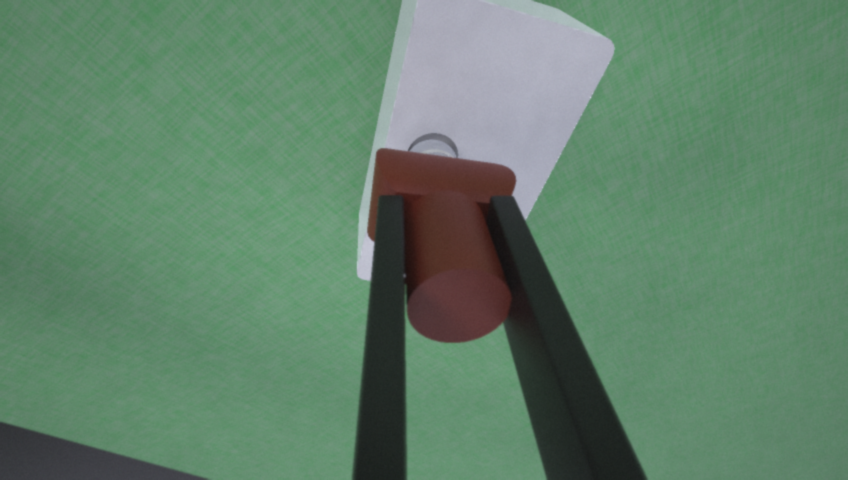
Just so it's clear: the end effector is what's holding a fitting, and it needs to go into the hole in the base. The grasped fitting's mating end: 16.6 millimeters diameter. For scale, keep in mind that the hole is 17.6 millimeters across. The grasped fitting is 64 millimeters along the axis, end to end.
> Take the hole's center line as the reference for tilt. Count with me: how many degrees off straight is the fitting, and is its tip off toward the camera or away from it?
4 degrees, away from the camera.

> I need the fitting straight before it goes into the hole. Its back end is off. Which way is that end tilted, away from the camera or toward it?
Toward the camera.

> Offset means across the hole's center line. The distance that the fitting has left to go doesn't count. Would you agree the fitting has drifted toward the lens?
Yes

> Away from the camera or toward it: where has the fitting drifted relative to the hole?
Toward it

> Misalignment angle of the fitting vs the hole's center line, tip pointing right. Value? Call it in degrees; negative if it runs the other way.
+1

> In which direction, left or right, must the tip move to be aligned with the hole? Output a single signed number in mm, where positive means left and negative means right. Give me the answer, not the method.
-0.9

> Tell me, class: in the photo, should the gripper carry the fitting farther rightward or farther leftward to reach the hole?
It should carry it farther rightward.
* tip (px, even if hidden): x=430, y=163
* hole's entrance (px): x=432, y=157
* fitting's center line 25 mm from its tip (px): x=438, y=203
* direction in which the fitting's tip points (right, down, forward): [-0.07, -0.59, 0.80]
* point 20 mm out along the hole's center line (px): x=440, y=190
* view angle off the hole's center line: 30°
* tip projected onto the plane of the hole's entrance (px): x=428, y=154
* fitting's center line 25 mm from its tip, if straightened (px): x=441, y=209
